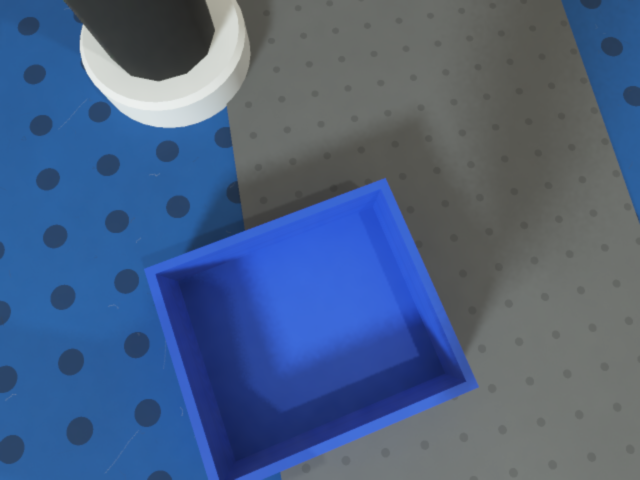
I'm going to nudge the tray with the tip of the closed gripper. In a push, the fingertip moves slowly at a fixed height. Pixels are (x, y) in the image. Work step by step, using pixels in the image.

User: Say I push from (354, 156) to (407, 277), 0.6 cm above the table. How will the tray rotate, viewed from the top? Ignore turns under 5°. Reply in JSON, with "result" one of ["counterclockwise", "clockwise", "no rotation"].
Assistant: Center of mass: (308, 326)
Looking along the push, its line passes 5.5 cm left of the center of mass.
Pushing on the left turns it clockwise.
Answer: {"result": "clockwise"}
